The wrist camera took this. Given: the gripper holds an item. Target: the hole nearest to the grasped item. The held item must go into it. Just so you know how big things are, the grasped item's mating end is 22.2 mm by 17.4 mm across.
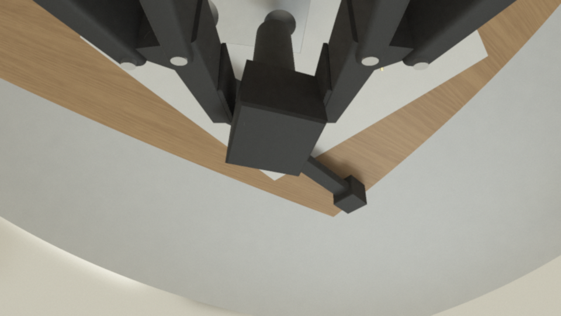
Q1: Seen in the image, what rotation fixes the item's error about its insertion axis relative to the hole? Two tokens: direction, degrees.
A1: anticlockwise 9

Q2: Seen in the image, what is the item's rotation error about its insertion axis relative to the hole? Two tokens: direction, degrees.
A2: clockwise 9

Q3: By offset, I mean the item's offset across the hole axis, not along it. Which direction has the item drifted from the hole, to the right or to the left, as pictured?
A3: It has drifted to the left.

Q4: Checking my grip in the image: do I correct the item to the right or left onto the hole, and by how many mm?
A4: Right, 2.4 mm

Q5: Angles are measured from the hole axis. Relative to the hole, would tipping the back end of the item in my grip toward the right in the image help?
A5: No
